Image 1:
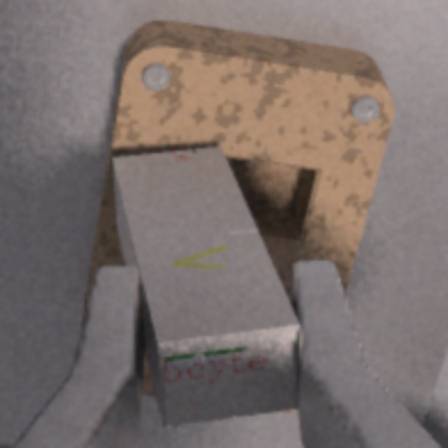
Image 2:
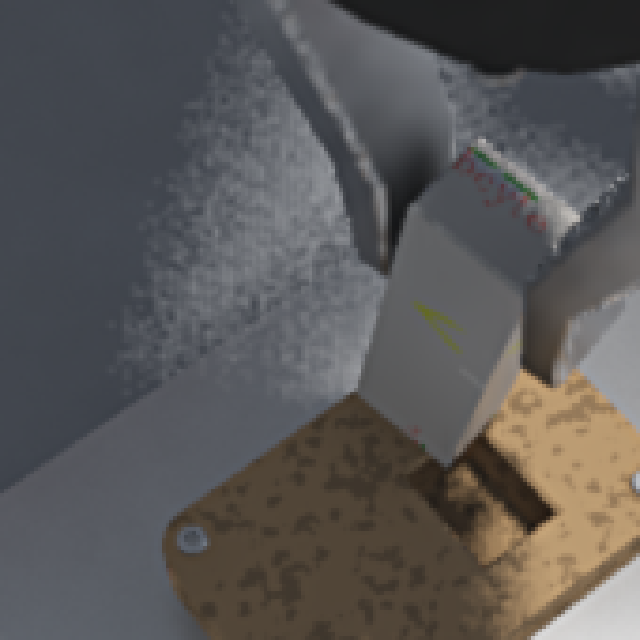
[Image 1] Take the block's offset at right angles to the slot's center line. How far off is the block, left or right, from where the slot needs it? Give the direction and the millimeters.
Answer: 15.3 mm left

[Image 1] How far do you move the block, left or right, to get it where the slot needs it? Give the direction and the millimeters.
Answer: 15.3 mm right

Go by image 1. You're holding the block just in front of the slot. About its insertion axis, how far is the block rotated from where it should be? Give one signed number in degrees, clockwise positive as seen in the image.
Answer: -11.9°

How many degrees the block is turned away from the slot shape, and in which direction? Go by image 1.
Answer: 11.9° counterclockwise

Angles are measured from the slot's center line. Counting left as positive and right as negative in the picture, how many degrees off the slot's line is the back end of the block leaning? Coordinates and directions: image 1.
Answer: -8.4°

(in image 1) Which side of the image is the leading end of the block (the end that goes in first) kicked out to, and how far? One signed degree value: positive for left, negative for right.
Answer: 8.4°

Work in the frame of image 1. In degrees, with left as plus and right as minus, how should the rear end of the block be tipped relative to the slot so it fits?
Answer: +8.4°

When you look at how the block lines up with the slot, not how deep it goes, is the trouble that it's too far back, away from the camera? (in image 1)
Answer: No

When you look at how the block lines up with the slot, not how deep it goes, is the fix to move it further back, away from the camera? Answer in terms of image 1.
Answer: Yes

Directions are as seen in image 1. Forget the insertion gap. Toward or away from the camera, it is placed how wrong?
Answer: Too much toward the camera
